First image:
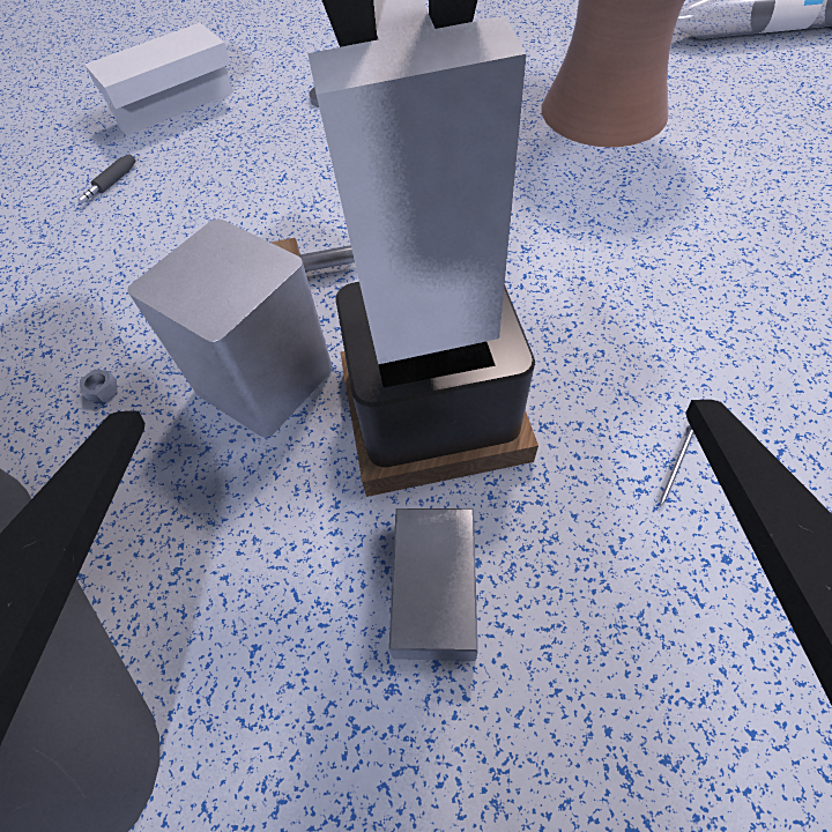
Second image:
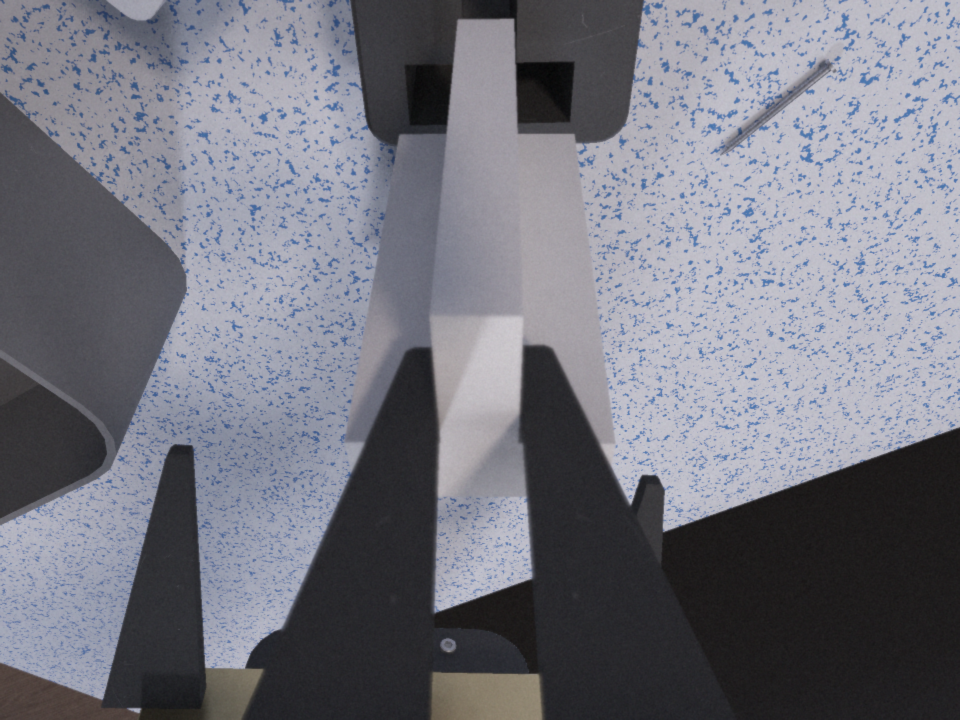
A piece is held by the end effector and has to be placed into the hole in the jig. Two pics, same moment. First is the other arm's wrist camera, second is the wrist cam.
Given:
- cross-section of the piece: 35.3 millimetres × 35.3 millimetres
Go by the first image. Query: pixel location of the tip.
[425, 304]
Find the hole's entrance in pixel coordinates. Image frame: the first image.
[427, 333]
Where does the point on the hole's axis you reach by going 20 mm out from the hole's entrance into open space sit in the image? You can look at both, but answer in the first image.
[425, 290]
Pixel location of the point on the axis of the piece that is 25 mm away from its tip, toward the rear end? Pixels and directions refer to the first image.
[420, 241]
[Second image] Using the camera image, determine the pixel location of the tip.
[486, 110]
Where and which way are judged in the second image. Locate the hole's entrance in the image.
[489, 42]
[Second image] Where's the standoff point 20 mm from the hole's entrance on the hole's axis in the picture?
[492, 83]
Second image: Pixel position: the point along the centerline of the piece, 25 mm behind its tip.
[484, 182]
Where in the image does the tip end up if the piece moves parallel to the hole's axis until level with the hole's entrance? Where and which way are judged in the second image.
[484, 68]
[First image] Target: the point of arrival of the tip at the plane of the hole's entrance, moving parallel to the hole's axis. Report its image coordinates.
[427, 347]
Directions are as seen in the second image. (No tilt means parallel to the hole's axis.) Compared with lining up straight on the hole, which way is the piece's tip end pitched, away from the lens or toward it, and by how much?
Toward the lens, 2°
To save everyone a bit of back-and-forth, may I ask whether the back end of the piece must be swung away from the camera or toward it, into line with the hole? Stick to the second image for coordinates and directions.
Toward
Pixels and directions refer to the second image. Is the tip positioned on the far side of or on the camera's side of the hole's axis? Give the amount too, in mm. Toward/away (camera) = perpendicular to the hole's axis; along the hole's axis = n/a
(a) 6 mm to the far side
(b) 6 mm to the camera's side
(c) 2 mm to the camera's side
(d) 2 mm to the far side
a
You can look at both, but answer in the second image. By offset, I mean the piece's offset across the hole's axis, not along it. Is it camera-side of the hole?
No.
